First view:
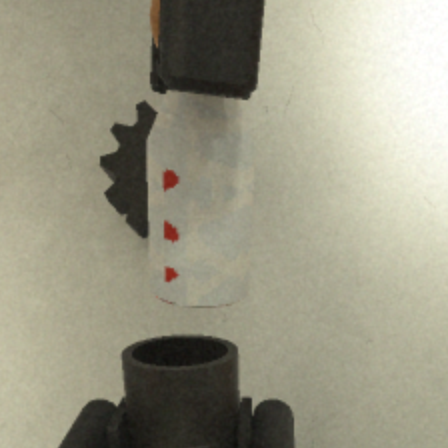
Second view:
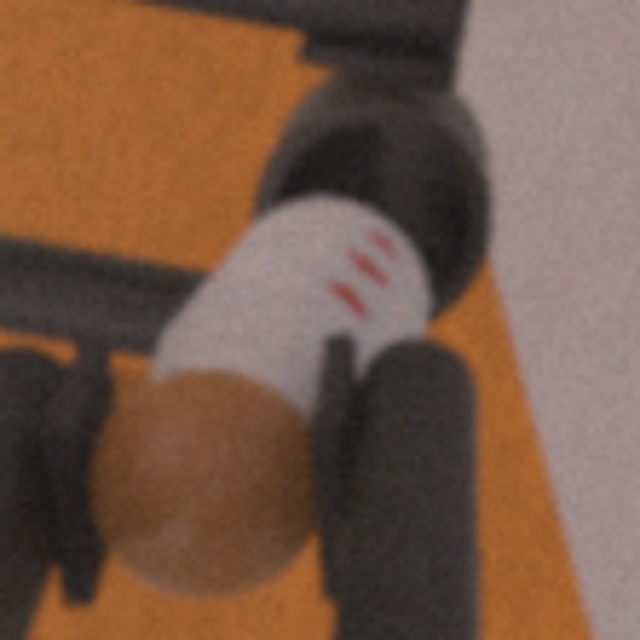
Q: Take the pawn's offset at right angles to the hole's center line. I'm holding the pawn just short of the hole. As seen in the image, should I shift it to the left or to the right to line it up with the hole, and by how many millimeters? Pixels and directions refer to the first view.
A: To the left, 4.2 mm
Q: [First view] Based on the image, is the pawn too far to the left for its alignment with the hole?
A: No
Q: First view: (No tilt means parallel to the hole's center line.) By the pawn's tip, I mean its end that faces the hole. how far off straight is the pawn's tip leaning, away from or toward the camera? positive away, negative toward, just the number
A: +7°
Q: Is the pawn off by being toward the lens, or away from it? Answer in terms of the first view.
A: Toward the lens, 3.1 mm.
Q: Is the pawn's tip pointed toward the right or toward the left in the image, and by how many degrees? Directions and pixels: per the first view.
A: Toward the left, 3°
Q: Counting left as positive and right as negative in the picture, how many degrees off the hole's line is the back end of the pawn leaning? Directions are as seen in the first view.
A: -3°
